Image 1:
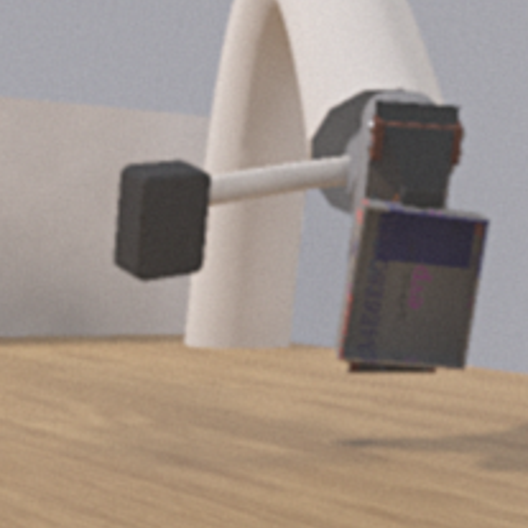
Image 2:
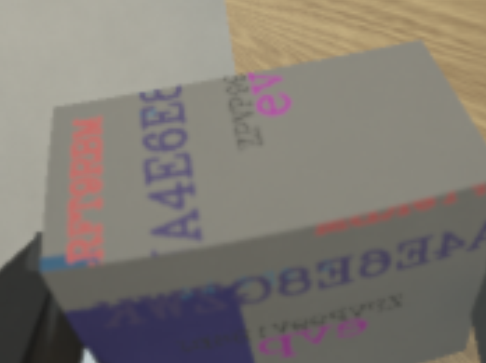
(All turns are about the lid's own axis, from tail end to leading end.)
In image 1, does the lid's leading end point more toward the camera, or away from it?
Toward

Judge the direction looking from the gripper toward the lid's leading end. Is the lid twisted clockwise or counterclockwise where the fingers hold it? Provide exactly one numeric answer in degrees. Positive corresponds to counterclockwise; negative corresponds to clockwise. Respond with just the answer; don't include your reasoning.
4
